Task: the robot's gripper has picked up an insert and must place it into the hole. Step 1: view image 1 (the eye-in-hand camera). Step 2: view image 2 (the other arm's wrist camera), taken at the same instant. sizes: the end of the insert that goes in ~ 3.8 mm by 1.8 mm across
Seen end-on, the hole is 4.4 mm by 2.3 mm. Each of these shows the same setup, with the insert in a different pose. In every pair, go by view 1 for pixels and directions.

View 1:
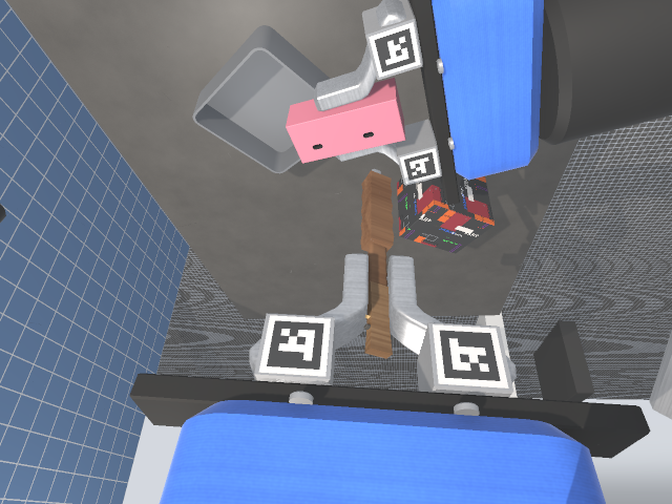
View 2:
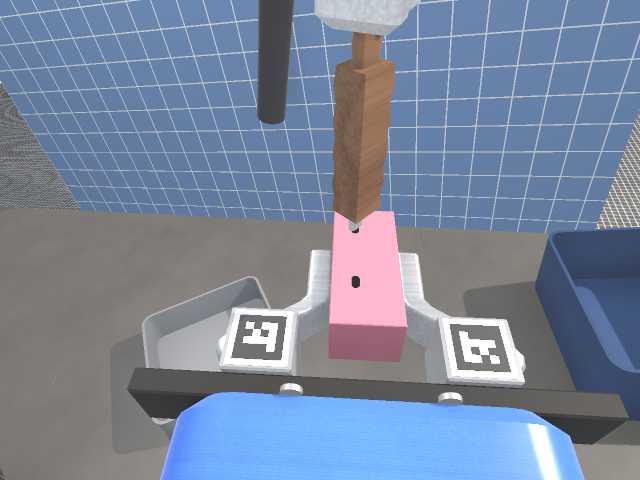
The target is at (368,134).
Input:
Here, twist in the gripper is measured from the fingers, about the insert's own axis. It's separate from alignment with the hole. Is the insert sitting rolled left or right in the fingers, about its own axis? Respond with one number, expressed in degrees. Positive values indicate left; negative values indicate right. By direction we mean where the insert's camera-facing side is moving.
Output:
-24
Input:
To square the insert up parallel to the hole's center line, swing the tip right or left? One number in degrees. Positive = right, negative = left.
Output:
0
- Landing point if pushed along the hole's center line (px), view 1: (375,135)

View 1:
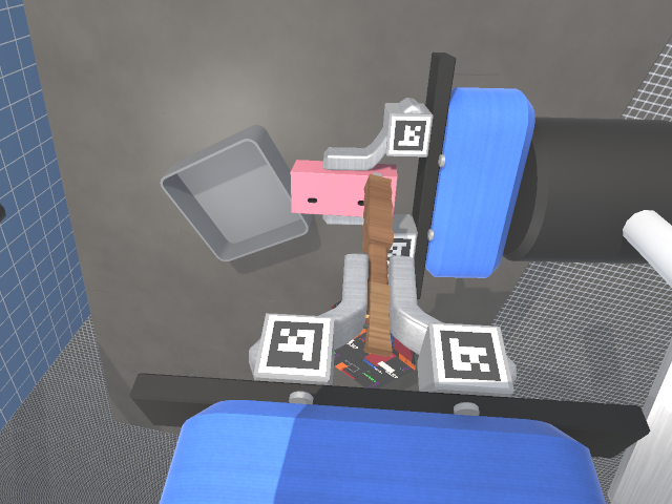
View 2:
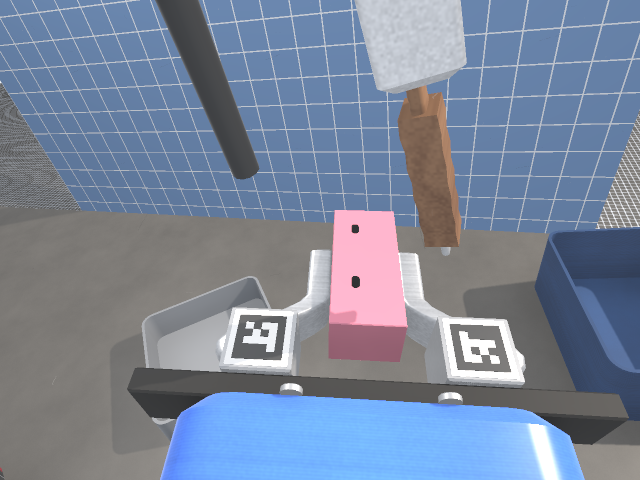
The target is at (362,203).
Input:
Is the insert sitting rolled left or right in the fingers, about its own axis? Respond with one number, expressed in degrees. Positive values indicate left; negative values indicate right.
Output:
-14
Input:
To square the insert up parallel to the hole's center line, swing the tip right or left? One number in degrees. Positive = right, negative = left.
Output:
1
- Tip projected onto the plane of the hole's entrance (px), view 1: (377,159)

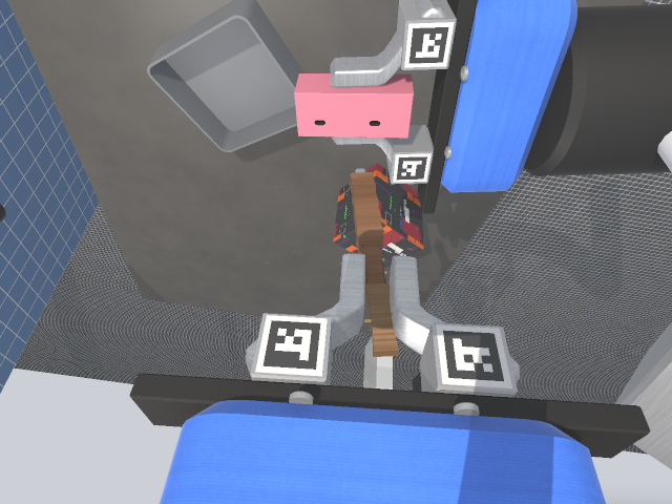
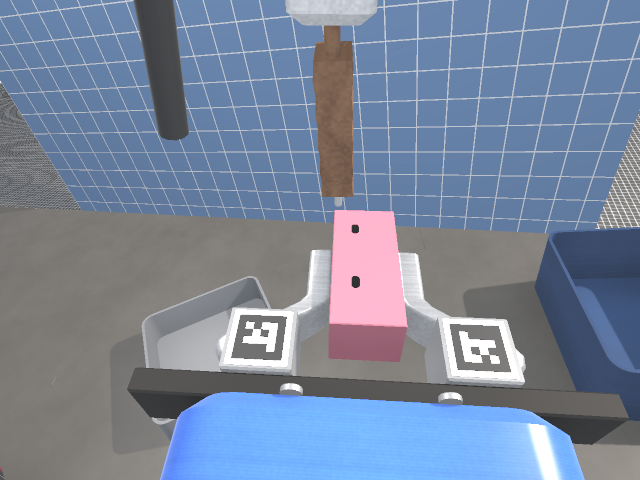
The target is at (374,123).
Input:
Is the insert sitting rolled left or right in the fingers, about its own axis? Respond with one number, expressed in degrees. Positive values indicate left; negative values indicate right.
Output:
1
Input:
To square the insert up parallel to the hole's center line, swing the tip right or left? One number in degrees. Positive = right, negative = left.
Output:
7
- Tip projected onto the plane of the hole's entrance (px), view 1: (361,134)
